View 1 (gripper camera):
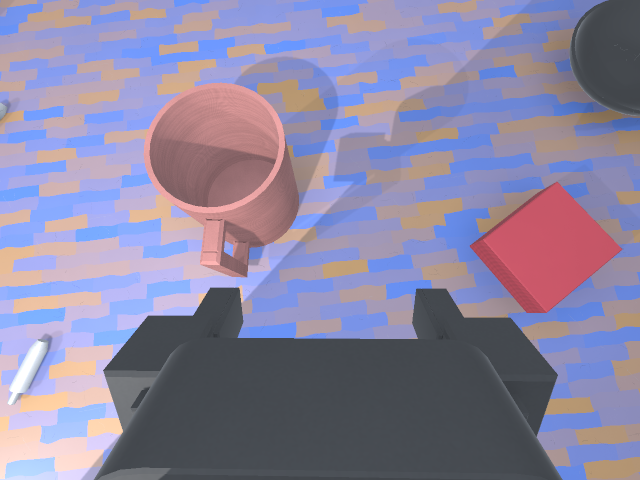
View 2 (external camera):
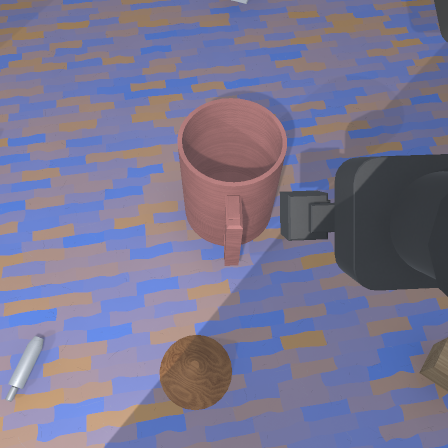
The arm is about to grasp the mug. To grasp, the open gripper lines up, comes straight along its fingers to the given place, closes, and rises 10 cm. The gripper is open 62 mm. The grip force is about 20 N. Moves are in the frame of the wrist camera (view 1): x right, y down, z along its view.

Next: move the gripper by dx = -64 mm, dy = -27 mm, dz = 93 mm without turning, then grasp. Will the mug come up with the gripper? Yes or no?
Yes

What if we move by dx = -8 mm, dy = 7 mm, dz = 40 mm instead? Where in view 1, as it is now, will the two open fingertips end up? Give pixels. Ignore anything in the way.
(244, 304) and (373, 304)

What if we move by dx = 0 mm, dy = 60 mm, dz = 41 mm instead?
(261, 412) and (390, 414)

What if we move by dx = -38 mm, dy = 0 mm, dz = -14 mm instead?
(112, 312) and (304, 313)

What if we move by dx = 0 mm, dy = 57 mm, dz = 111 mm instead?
(278, 356) and (369, 357)
